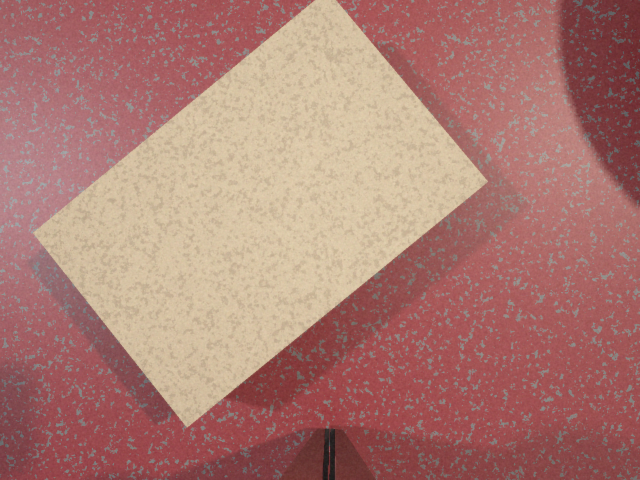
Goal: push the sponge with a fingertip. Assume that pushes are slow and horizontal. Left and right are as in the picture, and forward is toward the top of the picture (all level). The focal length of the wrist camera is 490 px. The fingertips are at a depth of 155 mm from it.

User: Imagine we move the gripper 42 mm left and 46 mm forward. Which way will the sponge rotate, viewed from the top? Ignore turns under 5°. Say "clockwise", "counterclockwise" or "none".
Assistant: clockwise
